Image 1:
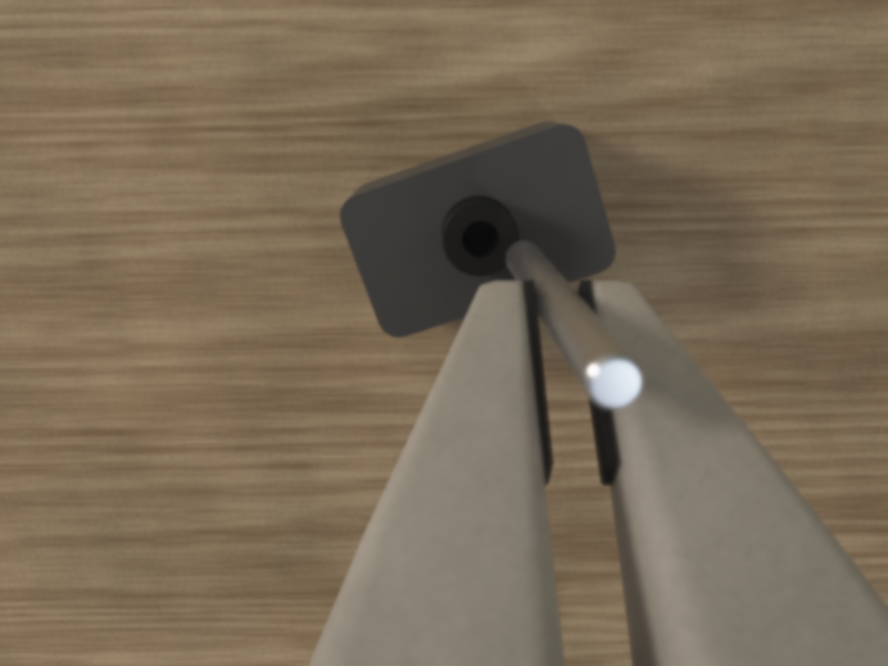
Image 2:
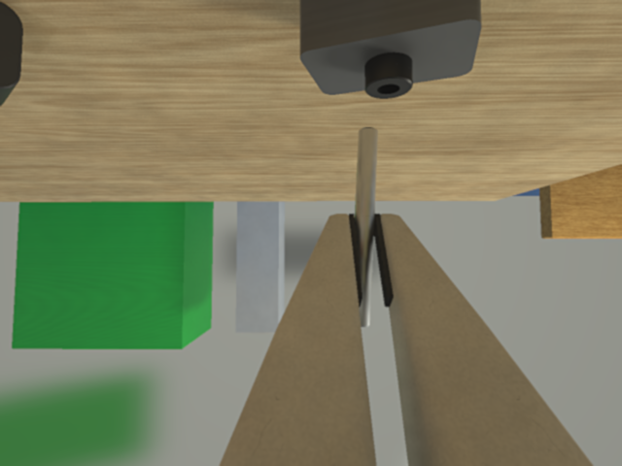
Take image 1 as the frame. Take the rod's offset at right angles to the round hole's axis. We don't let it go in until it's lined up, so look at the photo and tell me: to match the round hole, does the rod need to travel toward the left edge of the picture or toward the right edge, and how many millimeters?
Toward the left edge, 6.6 mm

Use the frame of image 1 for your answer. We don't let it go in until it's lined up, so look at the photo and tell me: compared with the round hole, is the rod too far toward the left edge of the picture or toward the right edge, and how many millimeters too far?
Toward the right edge, 6.6 mm

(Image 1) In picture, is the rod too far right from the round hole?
Yes

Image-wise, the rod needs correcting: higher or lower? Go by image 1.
Higher

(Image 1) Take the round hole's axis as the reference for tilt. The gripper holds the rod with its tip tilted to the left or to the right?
The tip is tilted to the left.

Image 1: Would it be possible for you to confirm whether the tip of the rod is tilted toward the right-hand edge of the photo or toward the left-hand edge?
It is tilted toward the left-hand edge.
